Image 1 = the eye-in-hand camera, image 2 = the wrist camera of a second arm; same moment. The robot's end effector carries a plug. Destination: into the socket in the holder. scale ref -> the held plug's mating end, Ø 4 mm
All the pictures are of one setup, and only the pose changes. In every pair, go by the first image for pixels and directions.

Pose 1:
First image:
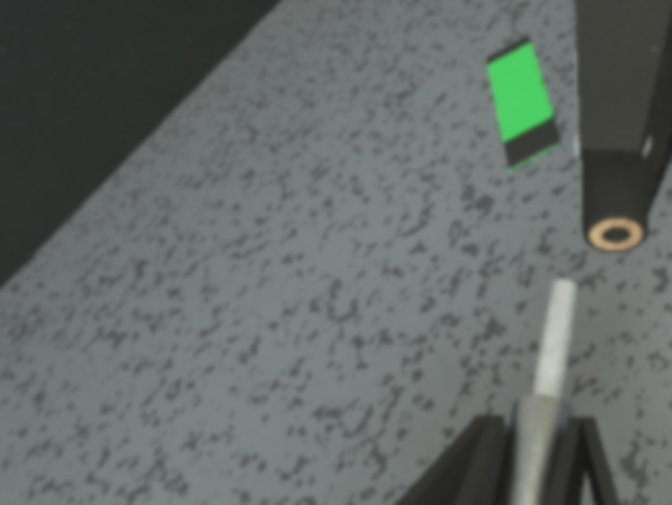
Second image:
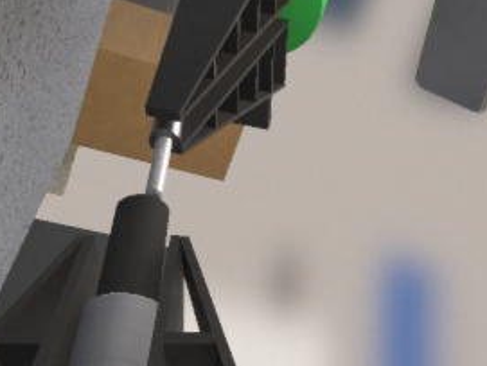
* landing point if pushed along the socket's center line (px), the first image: [565, 239]

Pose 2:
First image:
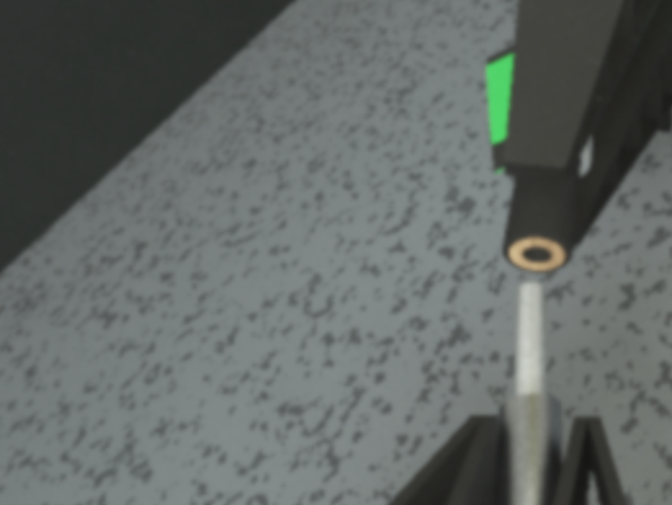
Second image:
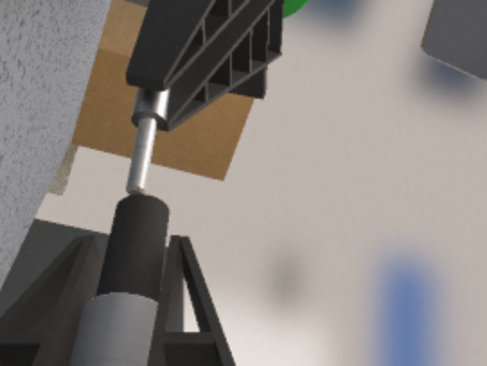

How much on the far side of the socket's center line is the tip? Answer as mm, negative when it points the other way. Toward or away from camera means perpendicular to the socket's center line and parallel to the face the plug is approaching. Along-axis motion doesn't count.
2.5
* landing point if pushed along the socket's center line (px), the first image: [534, 264]

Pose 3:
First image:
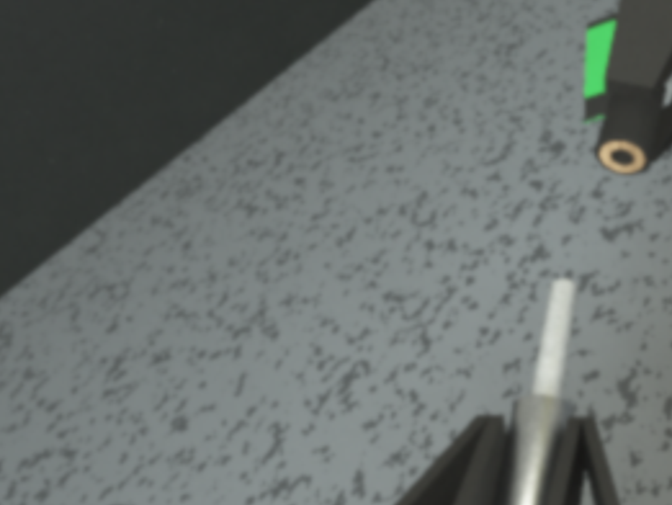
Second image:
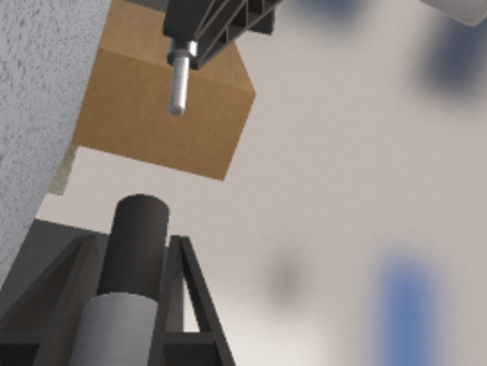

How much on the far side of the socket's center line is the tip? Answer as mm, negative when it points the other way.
-2.5
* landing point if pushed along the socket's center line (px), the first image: [606, 143]
